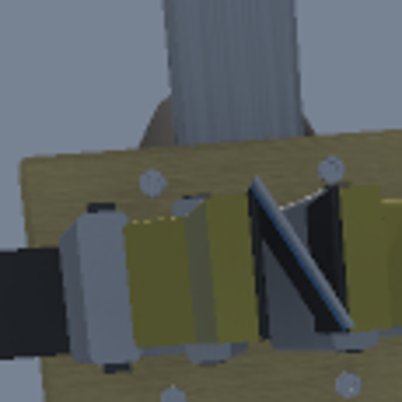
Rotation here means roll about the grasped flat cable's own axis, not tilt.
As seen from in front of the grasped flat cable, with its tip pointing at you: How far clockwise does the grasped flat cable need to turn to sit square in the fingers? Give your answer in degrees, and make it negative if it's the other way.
29
